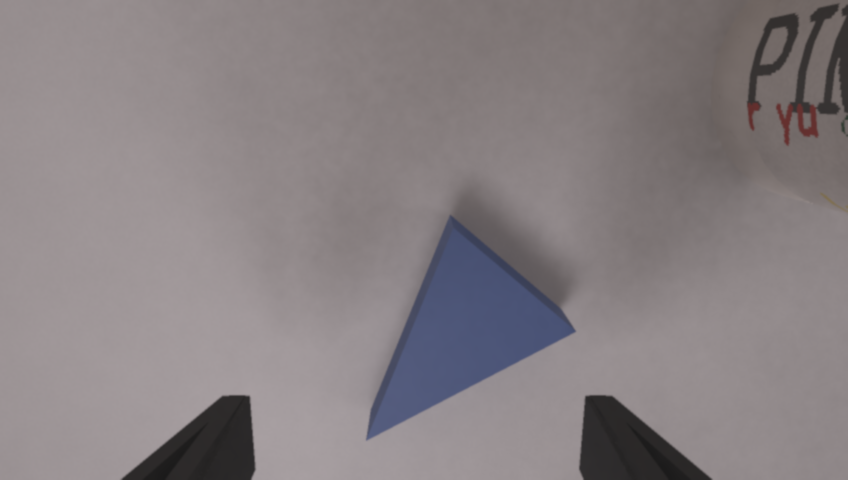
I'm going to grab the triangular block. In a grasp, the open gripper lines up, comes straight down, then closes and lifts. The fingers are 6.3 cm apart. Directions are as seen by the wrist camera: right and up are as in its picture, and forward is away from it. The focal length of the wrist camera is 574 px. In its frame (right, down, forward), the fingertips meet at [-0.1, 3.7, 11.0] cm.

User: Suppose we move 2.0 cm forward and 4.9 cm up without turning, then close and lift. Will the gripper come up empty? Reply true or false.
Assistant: true

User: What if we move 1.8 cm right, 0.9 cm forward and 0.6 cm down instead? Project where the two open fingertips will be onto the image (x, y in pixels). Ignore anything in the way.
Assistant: [351, 446] and [656, 446]

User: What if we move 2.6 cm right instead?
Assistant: [390, 430] and [718, 430]

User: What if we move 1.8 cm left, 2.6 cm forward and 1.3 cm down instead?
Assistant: [211, 451] and [477, 451]

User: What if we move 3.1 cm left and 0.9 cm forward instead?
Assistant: [114, 416] and [418, 416]
